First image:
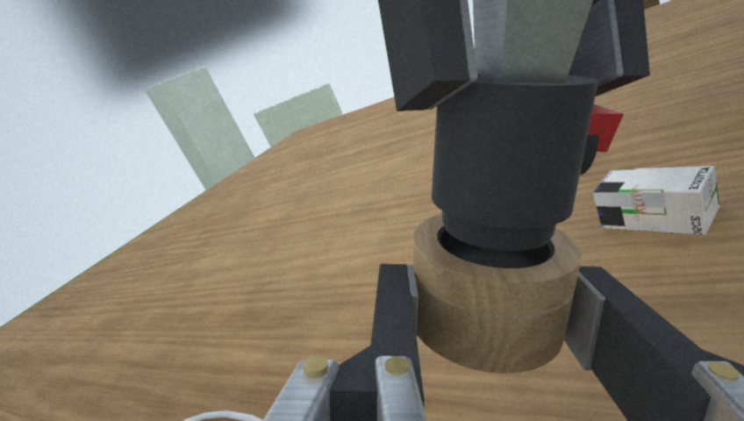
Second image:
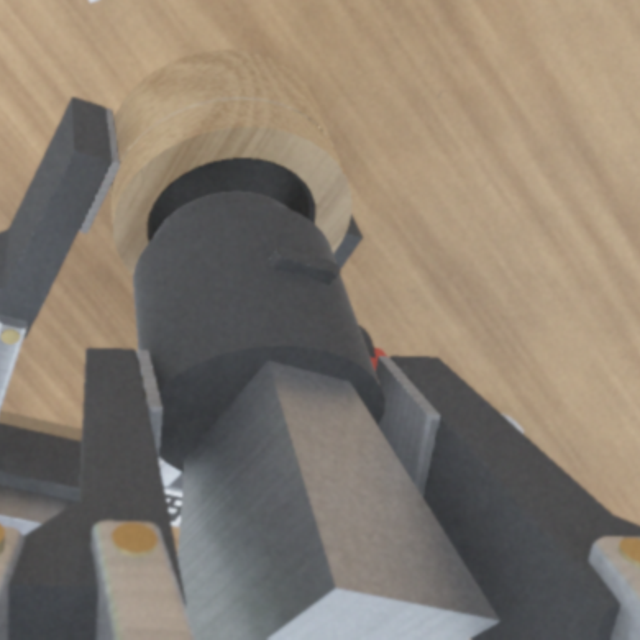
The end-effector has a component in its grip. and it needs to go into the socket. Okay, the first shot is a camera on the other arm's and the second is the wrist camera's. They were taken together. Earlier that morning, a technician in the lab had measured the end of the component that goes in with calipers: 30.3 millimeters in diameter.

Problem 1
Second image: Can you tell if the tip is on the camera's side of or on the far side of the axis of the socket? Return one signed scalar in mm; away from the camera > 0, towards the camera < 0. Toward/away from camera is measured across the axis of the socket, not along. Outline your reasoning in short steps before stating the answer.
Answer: The second image: tip at [225, 249], socket at [230, 225]
The first image: tip at [495, 227], socket at [494, 239]
Let g be the gap along the axis, d the offset away from the second image's camera, and s the offset to the right in the second image
s ≈ -1.8 mm
In the second image it looks 4.4 mm out along the axis: 0.67 g + 0.74 d + 0.01 s = 4.4
In the first image it looks 3.6 mm out along the axis: 0.91 g - 0.25 d + 0.34 s = 3.6
Solving: g = 5.0 mm, d = 1.4 mm
=> 1.4

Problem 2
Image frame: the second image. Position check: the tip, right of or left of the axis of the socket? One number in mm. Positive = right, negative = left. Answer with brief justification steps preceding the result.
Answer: Tip at [225, 249], socket at [230, 225]
Gap along the axis ≈ 5.1 mm
Pushed straight in, it lands at [222, 232]
Its miss has a component of 9.5 px left
Scale that way ≈ 5.19 px/mm
Offset = 9.5 / 5.19 = 1.8 mm
=> -1.8
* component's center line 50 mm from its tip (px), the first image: [520, 33]
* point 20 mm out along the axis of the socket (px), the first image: [502, 173]
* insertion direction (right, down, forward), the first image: [-0.01, 0.93, 0.38]
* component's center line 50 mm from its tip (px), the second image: [274, 478]
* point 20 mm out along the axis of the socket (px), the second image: [246, 298]
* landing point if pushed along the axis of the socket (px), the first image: [493, 243]
